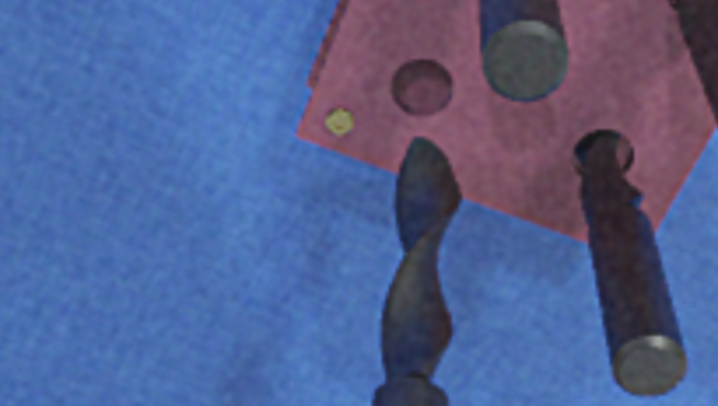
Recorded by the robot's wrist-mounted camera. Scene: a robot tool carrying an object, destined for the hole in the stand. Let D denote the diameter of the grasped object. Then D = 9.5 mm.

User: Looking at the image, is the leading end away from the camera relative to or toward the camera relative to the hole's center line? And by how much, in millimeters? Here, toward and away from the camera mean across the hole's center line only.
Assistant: away, 2 mm
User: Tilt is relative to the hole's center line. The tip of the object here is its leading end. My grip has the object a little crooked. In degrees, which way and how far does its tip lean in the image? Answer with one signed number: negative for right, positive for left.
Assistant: -3°
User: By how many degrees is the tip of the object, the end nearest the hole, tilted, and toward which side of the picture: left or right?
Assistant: 3° to the right
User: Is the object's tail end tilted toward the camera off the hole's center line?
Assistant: no
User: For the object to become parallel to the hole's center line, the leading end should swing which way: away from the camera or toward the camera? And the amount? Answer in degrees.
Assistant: away, 16°
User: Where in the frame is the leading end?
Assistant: (431, 157)
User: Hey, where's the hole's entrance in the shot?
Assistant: (422, 88)
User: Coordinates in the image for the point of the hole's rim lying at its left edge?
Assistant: (390, 87)
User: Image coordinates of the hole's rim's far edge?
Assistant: (421, 117)
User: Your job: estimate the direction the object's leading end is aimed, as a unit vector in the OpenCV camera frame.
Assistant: [0.07, -0.75, 0.66]
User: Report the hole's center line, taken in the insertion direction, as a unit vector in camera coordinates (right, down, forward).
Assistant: [0.02, -0.53, 0.85]
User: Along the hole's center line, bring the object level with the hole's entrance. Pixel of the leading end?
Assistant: (432, 100)
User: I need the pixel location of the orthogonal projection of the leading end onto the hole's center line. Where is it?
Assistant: (420, 145)
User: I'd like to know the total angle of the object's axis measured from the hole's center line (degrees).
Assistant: 17°
